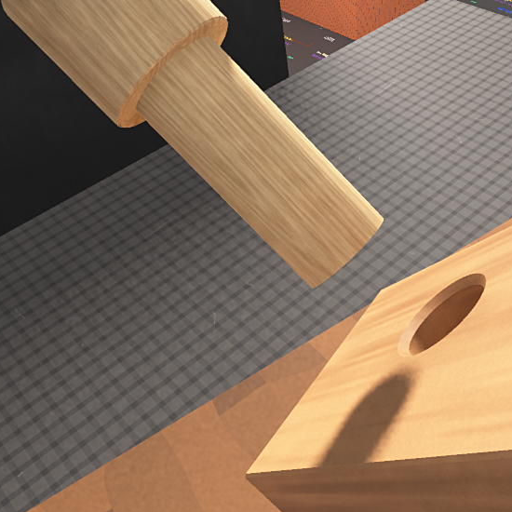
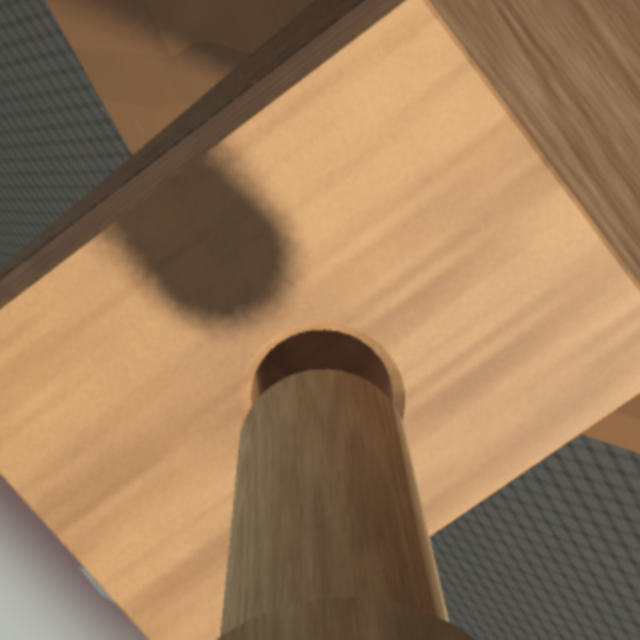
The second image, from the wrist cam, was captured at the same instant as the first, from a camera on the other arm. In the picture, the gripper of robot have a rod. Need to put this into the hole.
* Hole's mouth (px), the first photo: (440, 314)
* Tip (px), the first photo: (346, 252)
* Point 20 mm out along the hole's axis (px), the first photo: (384, 256)
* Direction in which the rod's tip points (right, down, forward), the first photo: [0.70, 0.71, 0.11]
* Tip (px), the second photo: (323, 448)
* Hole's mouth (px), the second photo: (321, 401)
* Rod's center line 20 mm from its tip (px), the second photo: (328, 528)
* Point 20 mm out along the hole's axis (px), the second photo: (323, 461)
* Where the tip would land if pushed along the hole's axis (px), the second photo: (321, 368)
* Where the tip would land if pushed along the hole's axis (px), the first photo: (422, 330)
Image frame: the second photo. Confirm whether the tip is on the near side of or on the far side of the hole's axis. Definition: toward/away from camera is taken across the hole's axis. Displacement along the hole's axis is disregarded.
Near side
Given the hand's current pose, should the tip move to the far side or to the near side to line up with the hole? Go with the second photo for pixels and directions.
Far side
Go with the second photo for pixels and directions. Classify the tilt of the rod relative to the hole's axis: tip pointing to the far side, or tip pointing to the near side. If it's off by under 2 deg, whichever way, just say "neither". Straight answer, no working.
neither
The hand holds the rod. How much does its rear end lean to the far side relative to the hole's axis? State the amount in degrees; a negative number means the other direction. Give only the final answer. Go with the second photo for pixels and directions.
0
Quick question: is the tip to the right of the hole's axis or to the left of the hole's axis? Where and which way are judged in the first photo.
Left
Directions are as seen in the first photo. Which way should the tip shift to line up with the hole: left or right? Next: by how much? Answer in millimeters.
6 mm right
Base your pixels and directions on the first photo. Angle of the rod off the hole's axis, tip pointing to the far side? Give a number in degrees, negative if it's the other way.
-1
